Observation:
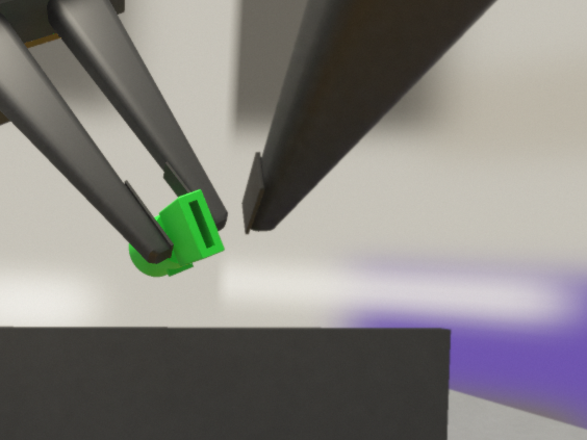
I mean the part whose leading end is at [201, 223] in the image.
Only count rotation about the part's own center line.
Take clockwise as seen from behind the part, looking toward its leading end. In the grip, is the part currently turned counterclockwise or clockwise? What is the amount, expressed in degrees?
6.1 degrees counterclockwise
